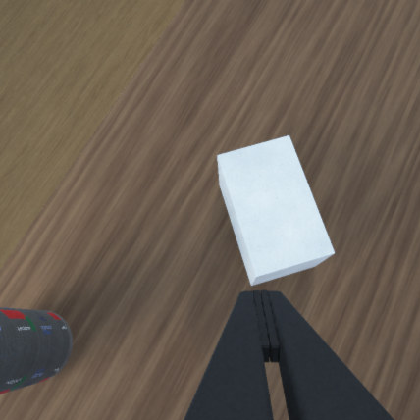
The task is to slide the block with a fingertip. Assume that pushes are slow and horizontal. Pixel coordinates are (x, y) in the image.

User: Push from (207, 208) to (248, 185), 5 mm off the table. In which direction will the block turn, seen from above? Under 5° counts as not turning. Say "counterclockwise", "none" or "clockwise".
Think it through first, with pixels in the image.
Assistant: In the image, it goes mostly right.
The center of mass is at (269, 214). Projected to the push's height, it's at (266, 222).
The push's line passes above the center of mass.
Pushing right, above the center of mass, turns it clockwise.
Answer: clockwise
